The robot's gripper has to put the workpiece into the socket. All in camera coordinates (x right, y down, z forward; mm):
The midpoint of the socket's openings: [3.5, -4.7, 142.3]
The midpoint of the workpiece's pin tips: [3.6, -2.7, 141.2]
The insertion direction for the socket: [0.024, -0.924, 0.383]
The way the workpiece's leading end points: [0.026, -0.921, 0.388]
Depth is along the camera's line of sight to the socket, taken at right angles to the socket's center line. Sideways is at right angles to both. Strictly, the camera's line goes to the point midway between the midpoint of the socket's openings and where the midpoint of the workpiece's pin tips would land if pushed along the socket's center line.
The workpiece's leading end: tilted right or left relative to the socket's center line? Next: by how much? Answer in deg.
0°
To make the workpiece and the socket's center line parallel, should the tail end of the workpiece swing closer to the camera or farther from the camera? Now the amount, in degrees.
0°
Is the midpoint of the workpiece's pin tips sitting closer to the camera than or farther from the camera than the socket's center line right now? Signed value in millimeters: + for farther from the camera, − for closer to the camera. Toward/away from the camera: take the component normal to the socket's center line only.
-0.2
